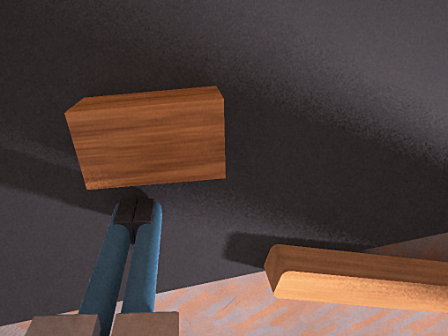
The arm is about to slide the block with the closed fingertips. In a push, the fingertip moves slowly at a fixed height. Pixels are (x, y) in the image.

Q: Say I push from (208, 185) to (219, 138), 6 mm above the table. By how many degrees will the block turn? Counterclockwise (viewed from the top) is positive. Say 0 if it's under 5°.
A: 29
